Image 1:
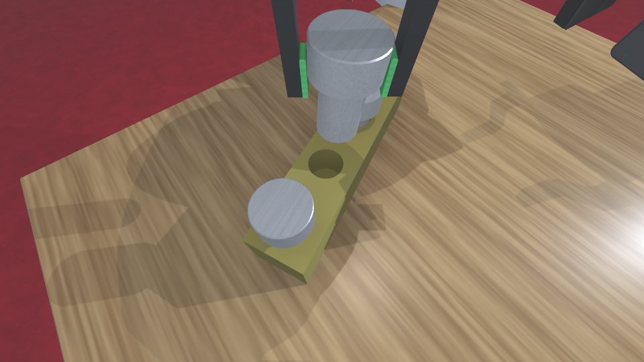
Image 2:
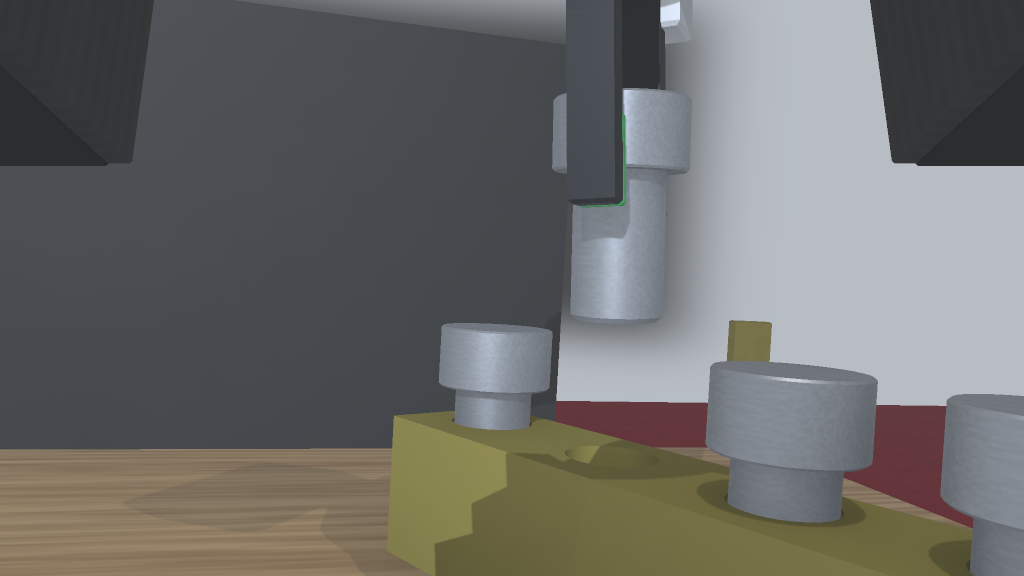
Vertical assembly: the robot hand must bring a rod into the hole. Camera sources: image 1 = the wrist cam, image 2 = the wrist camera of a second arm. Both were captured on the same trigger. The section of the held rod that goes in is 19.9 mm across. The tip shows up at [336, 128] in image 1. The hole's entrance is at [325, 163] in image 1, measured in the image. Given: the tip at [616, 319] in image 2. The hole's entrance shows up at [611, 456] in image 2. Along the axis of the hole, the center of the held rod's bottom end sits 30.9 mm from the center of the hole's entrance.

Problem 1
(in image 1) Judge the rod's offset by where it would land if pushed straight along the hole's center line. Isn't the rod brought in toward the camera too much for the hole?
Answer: No
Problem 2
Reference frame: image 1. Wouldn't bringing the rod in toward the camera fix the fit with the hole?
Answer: Yes
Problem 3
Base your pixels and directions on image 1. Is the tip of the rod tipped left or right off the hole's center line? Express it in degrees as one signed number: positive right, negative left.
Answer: -3
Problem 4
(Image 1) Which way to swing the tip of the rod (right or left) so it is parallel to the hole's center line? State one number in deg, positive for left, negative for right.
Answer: -3
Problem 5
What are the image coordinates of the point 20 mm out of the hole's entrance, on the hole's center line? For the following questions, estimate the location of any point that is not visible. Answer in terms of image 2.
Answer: [617, 367]
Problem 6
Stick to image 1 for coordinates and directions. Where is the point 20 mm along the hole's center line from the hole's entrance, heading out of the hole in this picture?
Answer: [326, 142]
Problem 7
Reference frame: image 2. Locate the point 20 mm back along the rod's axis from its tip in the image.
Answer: [618, 227]
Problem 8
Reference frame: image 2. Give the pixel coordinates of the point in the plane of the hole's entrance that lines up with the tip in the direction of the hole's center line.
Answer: [607, 460]
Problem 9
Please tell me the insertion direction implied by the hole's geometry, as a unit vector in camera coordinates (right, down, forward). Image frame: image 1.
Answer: [0.01, 0.49, 0.87]
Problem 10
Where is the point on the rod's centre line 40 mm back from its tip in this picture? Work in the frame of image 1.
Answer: [348, 53]
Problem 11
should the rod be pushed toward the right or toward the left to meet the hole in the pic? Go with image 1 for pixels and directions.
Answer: toward the left
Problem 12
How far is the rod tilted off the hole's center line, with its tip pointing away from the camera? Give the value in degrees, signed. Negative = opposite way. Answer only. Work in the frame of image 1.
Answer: 1
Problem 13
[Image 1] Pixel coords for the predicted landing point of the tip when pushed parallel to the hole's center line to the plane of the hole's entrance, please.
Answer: [334, 162]
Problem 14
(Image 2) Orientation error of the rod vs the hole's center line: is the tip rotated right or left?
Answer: right
